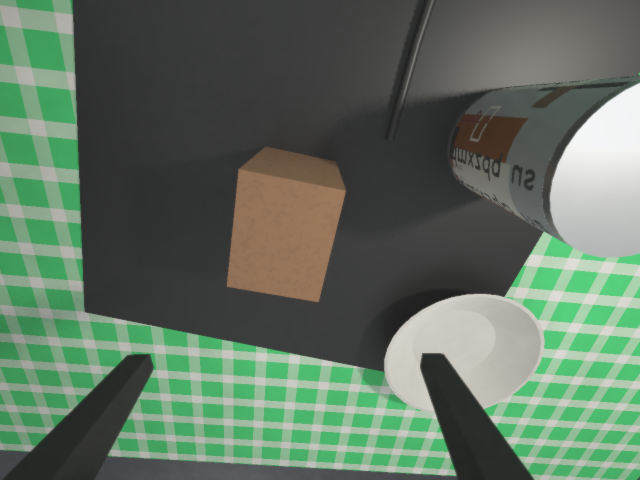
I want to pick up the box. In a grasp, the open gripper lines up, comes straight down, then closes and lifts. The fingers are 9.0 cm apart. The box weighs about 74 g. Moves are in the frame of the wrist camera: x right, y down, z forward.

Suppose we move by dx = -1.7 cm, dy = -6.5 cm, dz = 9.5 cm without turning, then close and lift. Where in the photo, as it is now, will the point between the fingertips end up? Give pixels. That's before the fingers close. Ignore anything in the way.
[277, 201]

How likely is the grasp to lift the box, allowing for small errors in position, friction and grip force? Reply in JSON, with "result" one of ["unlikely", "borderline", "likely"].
{"result": "likely"}

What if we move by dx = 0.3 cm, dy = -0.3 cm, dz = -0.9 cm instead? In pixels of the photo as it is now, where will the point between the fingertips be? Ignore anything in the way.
[294, 362]

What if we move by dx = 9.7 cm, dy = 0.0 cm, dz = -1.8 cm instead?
[630, 385]

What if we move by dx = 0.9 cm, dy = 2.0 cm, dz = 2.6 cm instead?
[315, 383]
